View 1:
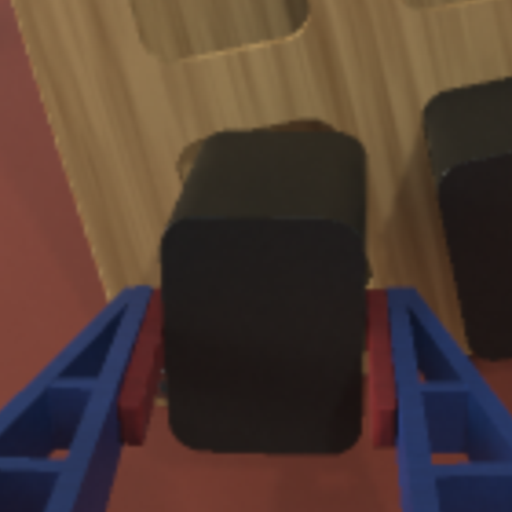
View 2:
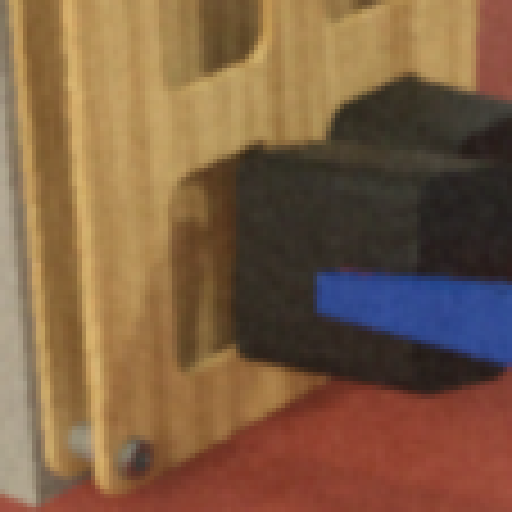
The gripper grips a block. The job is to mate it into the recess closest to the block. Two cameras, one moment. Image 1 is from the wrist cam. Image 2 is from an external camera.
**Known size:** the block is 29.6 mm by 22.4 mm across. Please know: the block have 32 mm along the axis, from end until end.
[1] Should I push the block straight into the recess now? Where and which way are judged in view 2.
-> Not yet. Swing the block's tail end 6.0° down in the image and 4.2° away from the camera, pivoting on its leading end. Twist it 12.3° counterclockwise, as seen from its tail end. Shift the block 3.7 mm down in the image. Then guide it straight in.
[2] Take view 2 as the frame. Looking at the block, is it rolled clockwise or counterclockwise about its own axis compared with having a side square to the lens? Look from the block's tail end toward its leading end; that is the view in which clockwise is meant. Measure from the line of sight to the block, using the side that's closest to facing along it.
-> Counterclockwise
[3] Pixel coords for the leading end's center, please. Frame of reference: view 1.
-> [283, 236]
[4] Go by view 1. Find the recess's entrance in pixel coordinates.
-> [276, 224]
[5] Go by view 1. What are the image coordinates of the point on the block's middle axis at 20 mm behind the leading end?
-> [271, 297]
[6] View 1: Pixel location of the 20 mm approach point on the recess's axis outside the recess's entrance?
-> [271, 297]
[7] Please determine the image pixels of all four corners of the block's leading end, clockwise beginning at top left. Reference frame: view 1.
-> [197, 129], [368, 131], [365, 337], [203, 333]
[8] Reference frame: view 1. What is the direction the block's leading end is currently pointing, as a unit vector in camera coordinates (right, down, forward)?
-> [0.04, -0.25, 0.97]
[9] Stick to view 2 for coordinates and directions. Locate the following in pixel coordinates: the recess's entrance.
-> [226, 258]
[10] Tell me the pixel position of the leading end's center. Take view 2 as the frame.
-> [287, 250]
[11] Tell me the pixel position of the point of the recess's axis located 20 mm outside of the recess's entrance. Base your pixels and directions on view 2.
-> [335, 293]
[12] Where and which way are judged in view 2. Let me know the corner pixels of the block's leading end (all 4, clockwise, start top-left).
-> [235, 150], [342, 137], [336, 343], [232, 365]
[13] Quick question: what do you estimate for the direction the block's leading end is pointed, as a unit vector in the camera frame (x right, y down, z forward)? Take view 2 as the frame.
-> [-0.75, -0.22, 0.62]
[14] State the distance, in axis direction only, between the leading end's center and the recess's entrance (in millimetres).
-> 9.9
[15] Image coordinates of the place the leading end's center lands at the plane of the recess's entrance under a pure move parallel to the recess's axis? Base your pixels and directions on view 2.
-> [234, 233]
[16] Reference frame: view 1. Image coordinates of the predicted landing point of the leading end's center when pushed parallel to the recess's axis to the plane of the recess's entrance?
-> [285, 202]
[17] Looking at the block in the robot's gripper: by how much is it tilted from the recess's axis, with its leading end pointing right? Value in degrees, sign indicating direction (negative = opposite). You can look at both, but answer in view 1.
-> 2.7
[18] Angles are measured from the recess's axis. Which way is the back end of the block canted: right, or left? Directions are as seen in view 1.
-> It's canted left.
